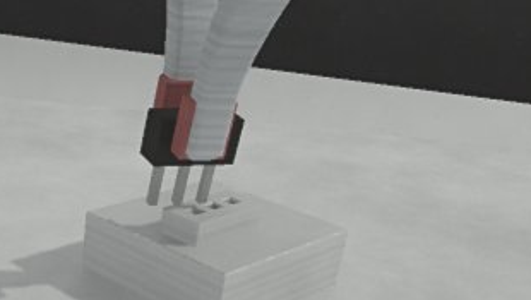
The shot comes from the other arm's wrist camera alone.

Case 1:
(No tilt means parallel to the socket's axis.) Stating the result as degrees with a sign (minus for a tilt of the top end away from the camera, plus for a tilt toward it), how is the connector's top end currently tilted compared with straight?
+5°
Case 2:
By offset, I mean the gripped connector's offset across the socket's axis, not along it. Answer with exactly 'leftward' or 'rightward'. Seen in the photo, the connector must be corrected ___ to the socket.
rightward
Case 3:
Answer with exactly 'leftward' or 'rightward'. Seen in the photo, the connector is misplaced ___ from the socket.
leftward
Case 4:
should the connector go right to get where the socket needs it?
yes
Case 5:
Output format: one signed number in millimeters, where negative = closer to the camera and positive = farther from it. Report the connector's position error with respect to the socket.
-6.6
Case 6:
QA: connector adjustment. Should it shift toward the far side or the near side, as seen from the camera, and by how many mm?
Far side, 6.6 mm
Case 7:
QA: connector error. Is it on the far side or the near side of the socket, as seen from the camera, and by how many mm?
Near side, 6.6 mm
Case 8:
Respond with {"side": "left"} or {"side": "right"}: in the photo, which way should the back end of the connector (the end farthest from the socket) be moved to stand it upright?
{"side": "left"}
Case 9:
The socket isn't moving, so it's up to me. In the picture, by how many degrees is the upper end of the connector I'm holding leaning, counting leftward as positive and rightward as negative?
-5°
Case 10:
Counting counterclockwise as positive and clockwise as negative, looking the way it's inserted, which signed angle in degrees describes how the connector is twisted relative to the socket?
-21°
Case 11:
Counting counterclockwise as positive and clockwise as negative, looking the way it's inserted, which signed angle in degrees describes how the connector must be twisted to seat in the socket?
21°
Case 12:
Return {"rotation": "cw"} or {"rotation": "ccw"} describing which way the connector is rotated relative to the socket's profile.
{"rotation": "cw"}
